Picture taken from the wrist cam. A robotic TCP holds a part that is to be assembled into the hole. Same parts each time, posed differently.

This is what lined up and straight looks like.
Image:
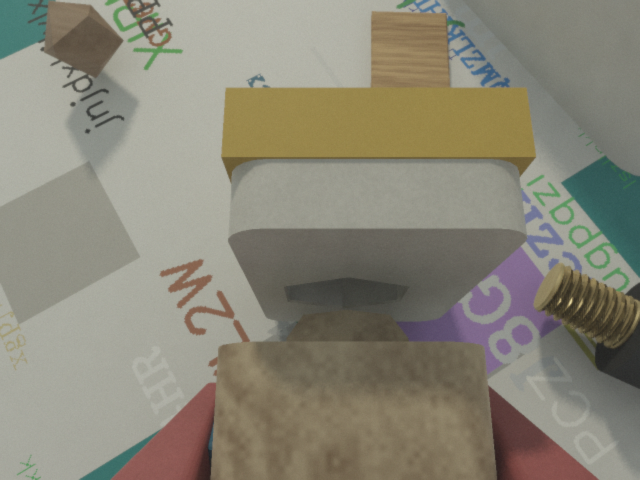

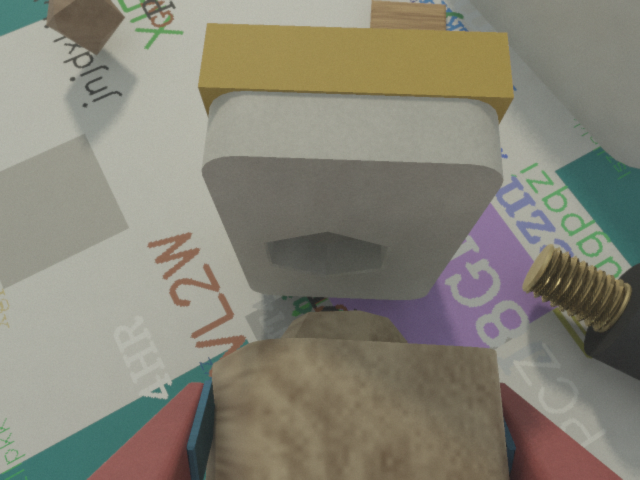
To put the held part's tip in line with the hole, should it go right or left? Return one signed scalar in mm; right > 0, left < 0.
-3.5
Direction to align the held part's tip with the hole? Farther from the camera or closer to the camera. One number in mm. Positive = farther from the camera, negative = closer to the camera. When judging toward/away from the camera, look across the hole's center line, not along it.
-4.8
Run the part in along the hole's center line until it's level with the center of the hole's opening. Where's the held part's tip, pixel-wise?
[341, 264]

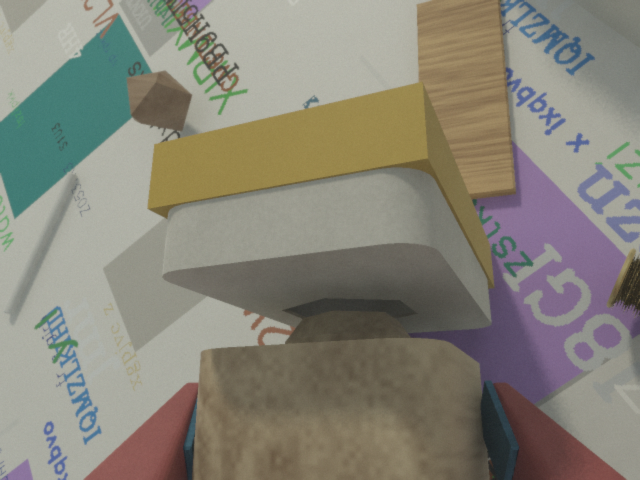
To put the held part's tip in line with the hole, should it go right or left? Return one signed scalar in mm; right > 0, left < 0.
-0.1
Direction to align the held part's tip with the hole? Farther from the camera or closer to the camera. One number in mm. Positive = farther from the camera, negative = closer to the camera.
0.0
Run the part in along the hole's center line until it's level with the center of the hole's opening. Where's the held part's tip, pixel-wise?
[351, 312]

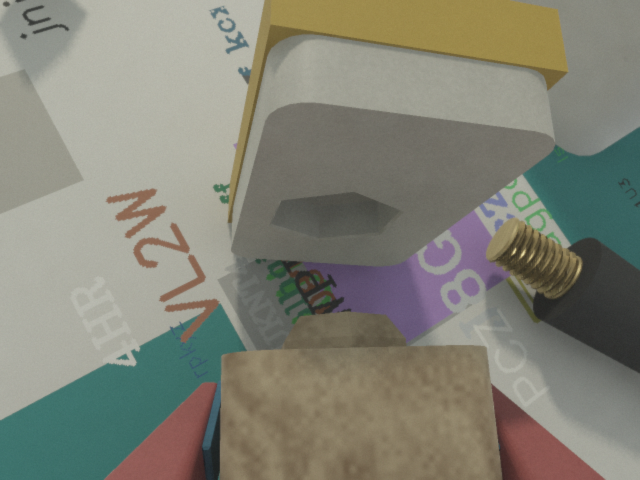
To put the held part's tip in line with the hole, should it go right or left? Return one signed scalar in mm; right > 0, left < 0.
-1.0
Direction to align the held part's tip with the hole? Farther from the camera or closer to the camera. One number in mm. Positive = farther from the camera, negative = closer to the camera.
-7.9
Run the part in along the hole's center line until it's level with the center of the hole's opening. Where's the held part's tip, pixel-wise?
[338, 230]

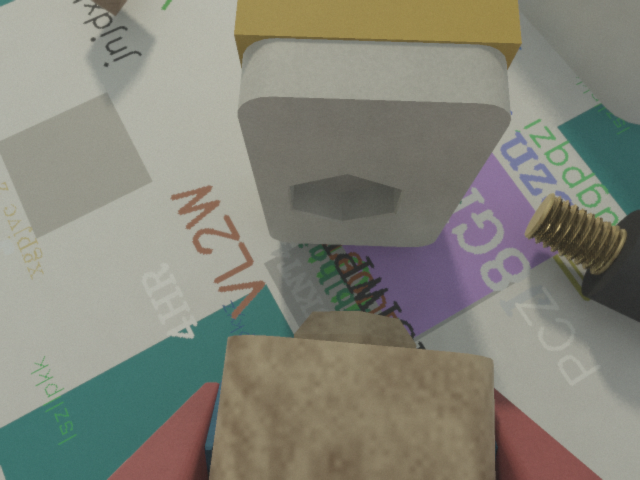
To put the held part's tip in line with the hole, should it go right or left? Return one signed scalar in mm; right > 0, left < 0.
-2.9
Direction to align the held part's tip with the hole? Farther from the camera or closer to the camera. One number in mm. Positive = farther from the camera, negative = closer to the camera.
1.2
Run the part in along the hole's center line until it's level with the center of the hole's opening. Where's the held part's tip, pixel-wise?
[356, 199]

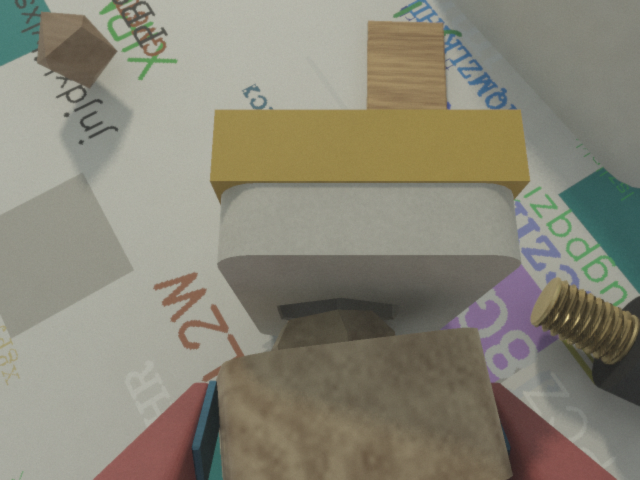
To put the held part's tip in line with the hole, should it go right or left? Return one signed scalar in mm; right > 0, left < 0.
3.0
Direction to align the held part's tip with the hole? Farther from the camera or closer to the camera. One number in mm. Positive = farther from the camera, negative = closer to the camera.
0.1
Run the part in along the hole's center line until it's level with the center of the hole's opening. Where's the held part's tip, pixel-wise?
[326, 312]

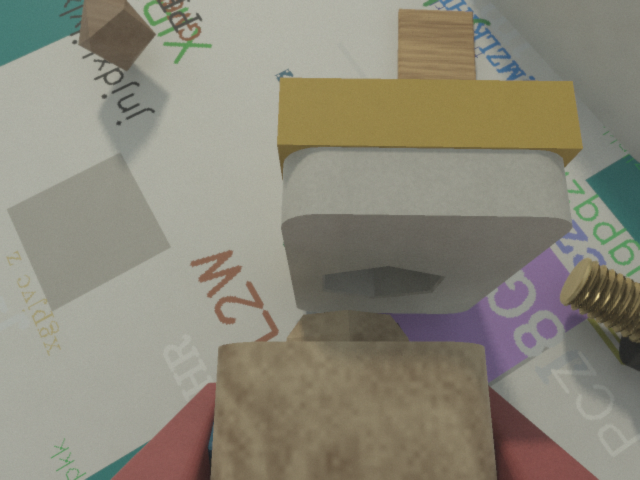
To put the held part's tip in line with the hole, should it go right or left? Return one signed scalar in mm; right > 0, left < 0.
8.4
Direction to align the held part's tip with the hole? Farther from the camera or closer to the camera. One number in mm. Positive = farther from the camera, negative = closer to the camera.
2.5
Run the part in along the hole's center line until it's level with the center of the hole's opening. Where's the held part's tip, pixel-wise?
[345, 281]

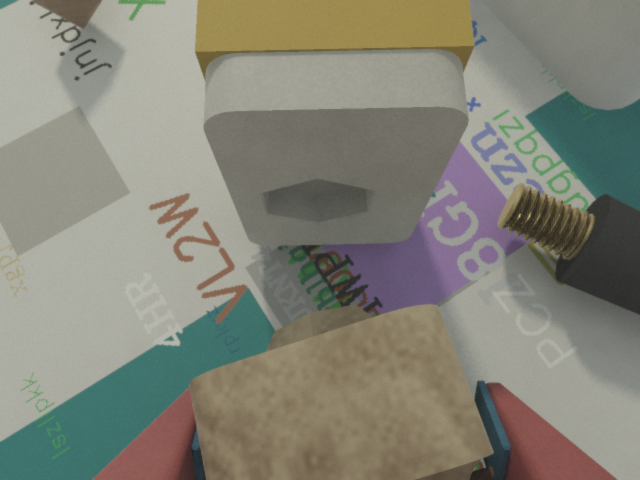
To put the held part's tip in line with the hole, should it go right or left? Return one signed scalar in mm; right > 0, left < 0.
0.2
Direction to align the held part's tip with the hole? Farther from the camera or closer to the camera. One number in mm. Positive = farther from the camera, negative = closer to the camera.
3.2
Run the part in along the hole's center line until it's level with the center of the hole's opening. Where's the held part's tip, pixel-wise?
[317, 199]
